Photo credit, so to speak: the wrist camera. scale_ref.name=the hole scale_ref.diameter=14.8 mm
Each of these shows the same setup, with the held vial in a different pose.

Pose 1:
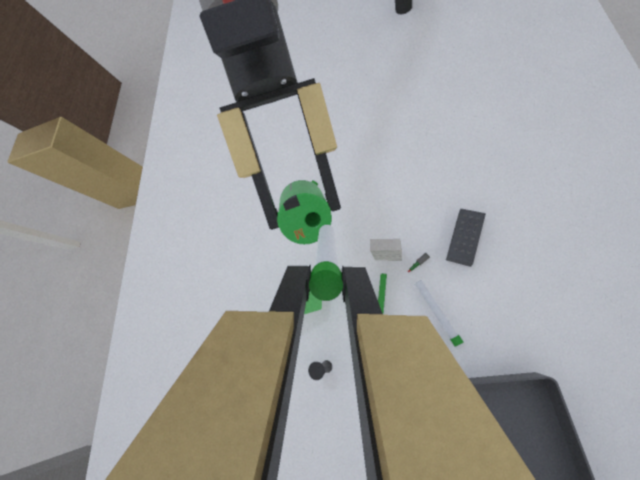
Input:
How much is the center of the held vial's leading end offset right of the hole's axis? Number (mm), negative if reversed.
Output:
8.7
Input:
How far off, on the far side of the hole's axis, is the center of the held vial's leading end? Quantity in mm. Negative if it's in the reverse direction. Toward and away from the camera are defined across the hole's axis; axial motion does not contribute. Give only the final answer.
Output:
5.1
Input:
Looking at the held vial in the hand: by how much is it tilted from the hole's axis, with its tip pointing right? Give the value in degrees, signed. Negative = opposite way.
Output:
5
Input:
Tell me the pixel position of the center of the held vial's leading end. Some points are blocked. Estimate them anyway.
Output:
x=327, y=232

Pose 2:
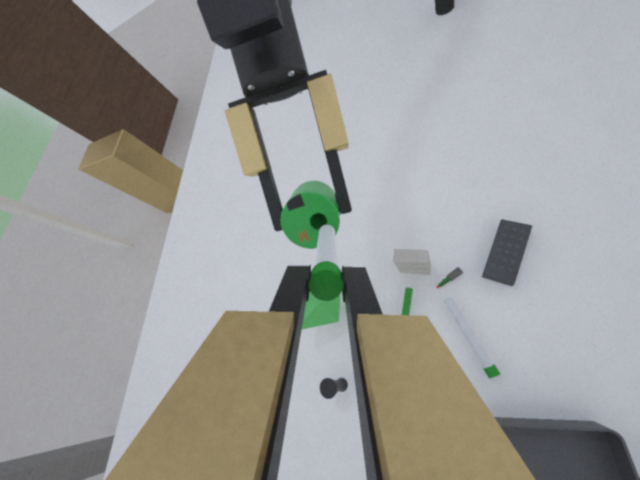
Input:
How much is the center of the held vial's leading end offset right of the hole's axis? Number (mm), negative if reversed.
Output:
7.8
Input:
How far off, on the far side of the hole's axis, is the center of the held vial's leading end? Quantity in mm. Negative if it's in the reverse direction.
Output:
7.6
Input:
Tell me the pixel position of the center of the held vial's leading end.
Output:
x=327, y=232

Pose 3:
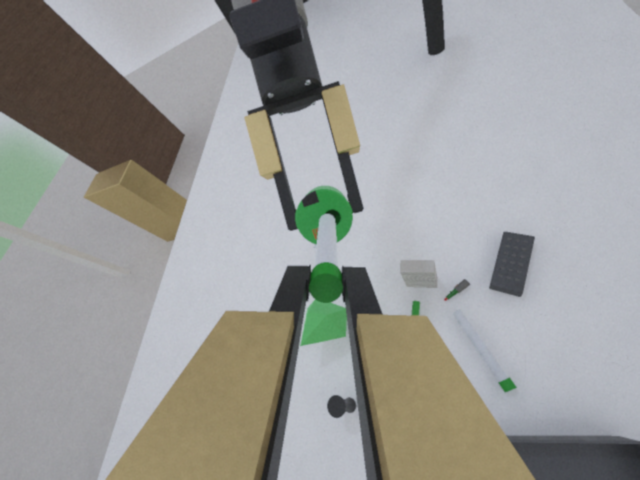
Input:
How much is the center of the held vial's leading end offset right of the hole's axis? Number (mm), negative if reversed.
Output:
-4.3
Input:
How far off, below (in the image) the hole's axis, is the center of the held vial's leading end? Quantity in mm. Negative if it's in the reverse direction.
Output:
0.8
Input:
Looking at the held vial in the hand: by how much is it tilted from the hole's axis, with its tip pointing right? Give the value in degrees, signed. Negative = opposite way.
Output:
0
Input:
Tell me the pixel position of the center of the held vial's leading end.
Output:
x=327, y=221

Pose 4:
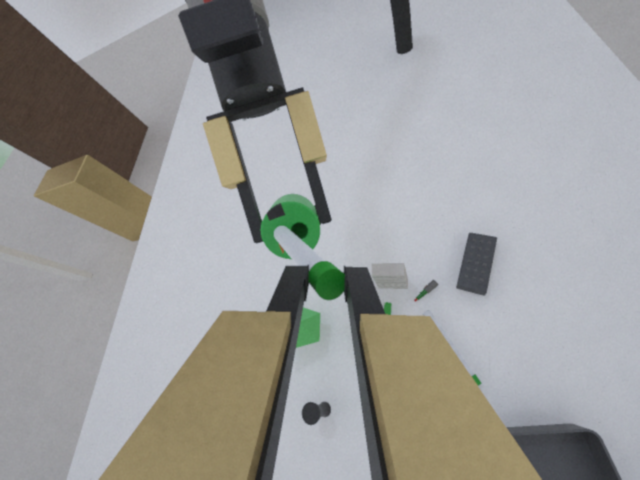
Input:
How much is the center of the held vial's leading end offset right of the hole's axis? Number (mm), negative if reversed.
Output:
-14.6
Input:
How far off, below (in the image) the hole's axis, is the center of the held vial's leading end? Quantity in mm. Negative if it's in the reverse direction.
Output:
0.7
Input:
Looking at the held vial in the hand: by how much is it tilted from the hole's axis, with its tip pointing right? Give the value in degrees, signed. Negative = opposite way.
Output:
-17
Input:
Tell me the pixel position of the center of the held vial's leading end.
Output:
x=281, y=233

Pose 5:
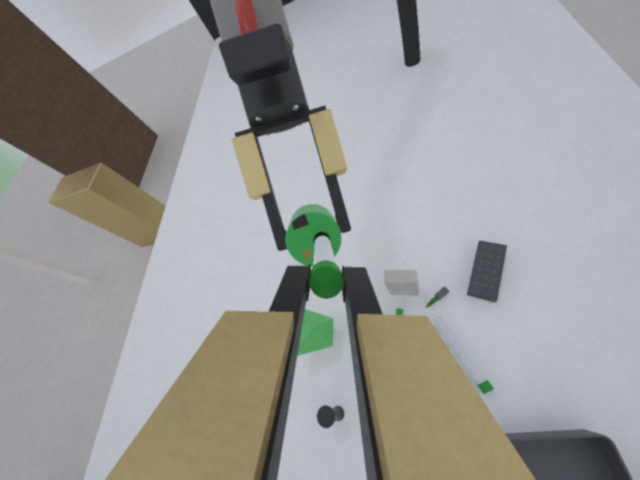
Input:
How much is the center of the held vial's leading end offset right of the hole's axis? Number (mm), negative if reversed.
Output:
0.0
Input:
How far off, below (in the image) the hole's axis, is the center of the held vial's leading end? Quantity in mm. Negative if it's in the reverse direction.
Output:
0.2
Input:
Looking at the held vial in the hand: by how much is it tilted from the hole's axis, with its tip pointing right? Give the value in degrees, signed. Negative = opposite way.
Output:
2
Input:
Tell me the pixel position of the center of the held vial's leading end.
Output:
x=322, y=243

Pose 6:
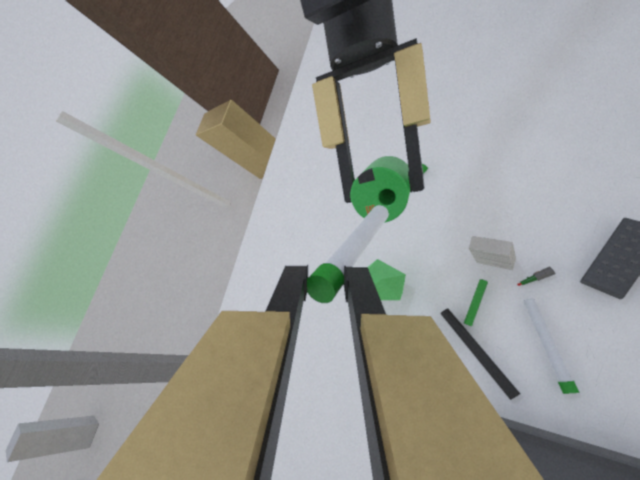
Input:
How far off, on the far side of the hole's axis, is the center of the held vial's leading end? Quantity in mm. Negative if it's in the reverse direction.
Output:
5.0
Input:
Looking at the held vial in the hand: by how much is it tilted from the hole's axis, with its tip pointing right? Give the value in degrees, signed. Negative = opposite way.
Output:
6
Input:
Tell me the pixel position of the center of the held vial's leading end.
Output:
x=380, y=213

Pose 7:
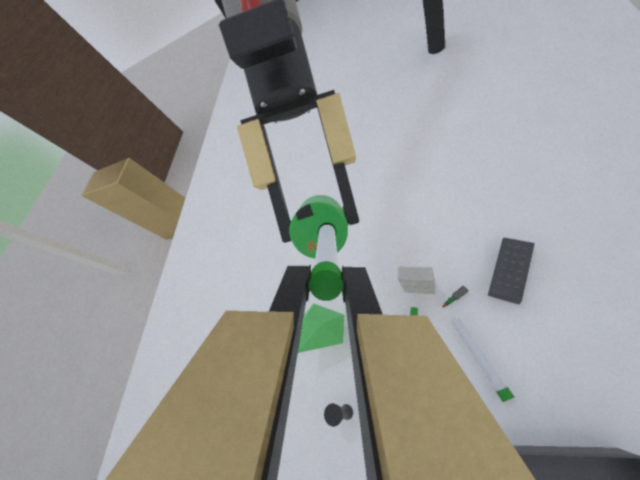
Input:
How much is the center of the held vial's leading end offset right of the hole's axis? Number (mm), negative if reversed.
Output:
-0.1
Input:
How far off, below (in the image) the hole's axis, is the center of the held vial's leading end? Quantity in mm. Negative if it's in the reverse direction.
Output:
0.1
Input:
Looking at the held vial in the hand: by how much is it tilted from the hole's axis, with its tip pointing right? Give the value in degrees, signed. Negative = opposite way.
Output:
0
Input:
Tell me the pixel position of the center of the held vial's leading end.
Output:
x=327, y=232

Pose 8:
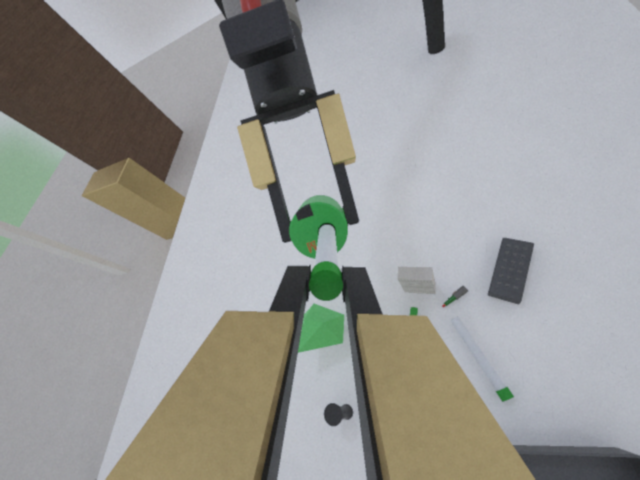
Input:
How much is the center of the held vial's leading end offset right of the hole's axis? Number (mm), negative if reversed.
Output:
0.0
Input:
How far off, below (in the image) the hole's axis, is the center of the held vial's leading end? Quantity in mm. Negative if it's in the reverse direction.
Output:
0.0
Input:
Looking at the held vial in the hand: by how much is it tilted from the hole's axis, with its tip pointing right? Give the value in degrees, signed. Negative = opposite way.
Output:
0
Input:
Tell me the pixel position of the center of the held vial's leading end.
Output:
x=327, y=232
